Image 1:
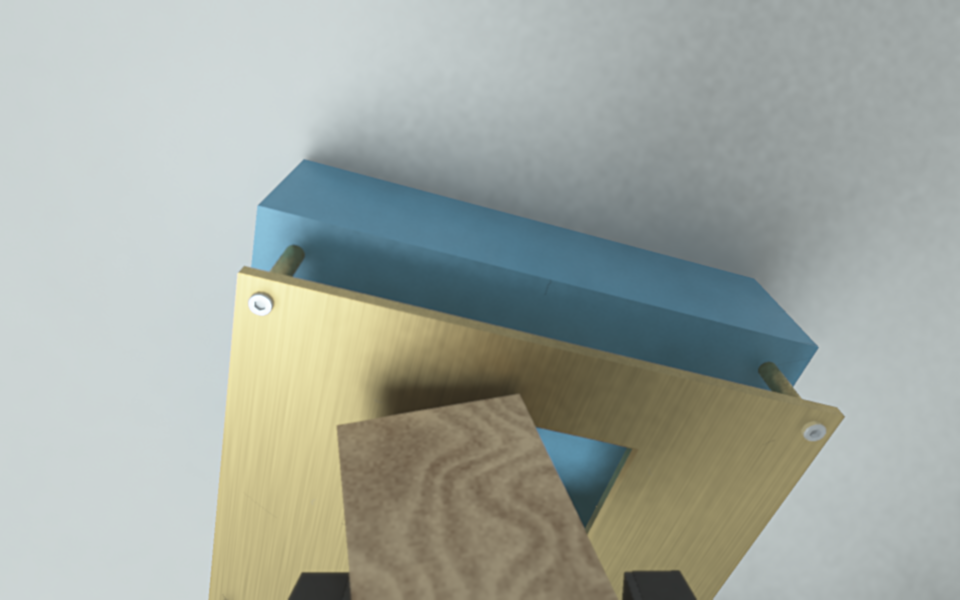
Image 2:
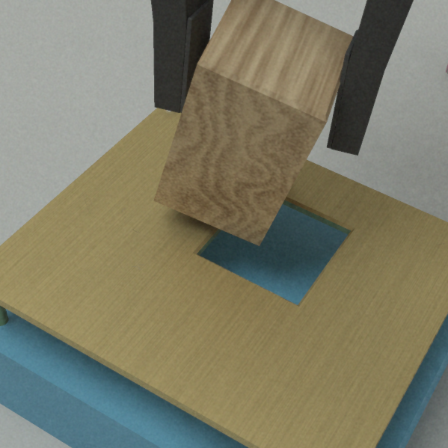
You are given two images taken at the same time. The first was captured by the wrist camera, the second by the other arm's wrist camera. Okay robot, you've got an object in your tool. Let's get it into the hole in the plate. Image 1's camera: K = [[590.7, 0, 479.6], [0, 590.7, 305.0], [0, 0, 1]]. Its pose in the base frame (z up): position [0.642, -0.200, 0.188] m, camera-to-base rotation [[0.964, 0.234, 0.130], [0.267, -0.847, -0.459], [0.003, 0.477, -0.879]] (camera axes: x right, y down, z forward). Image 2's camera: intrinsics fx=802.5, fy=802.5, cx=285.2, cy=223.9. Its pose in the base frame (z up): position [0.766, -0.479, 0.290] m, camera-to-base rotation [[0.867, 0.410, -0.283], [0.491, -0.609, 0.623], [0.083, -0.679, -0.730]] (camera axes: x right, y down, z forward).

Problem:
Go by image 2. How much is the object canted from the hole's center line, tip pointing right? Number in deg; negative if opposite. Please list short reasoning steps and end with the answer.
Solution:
Tip at [223, 184]
50 mm back along its center line: [263, 92]
If it were straight, that would be at [227, 72]
The difference has a component of 36.7 px right
At about 3.16 px/mm, that's 36.7 / 3.16 = 11.6 mm
Its rear end leans asin(11.6 / 50) = 13° that way, so its tip points left
Answer: -13
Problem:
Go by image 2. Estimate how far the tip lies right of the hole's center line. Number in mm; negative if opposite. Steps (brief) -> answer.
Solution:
Tip at [223, 184], hole at [275, 240]
Gap along the axis ≈ 6.4 mm
Pushed straight in, it lands at [223, 197]
Its miss has a component of 55.6 px left
Scale that way ≈ 2.77 px/mm
Offset = 55.6 / 2.77 = 20.1 mm
Answer: -20.1
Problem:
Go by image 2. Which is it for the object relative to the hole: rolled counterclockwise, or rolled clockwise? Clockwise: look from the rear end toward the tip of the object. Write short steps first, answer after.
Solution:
Across its tip, its midline runs from [176, 164] to [270, 205]
Matched to the hole, that would run from [182, 155] to [265, 214]
So it's rolled about 15° counterclockwise
Answer: counterclockwise
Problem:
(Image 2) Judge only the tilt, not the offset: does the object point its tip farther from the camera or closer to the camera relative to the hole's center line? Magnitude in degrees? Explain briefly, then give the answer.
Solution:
If it were straight, the object would be seen about 46° from end-on
It's seen about 39° from end-on
Its rear end leans 46 - 39 = 7° closer to the camera, so its tip points farther from the camera
Answer: 7° farther
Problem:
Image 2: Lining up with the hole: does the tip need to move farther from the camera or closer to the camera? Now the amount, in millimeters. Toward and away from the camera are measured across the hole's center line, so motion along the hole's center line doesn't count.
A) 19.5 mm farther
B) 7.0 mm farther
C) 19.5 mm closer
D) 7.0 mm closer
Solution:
C
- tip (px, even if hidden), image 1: [432, 468]
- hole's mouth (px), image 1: [529, 493]
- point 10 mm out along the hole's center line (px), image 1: [533, 524]
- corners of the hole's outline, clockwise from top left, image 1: [474, 417], [633, 451], [577, 558], [435, 531]
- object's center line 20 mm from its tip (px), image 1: [451, 541]
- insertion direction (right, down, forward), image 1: [0.00, -0.48, 0.88]
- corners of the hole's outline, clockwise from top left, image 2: [256, 184], [351, 228], [297, 303], [196, 252]
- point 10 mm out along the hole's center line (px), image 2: [277, 221]
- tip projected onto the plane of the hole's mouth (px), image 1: [434, 450]
